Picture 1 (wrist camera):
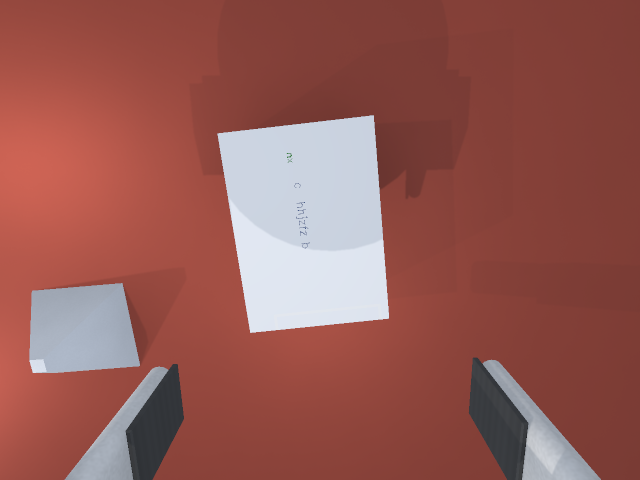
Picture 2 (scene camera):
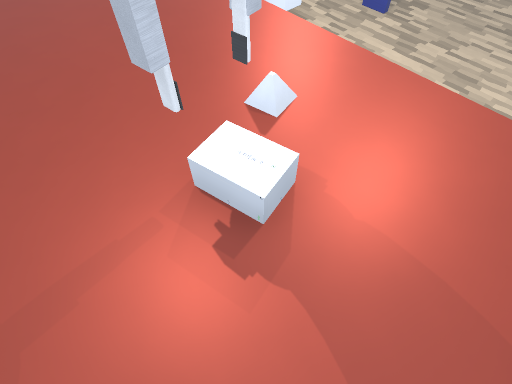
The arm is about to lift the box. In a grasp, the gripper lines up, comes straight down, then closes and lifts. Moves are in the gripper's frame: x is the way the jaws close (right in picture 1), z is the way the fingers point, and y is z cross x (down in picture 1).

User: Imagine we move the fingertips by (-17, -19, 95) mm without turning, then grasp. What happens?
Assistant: A finger hits the box on the way in.
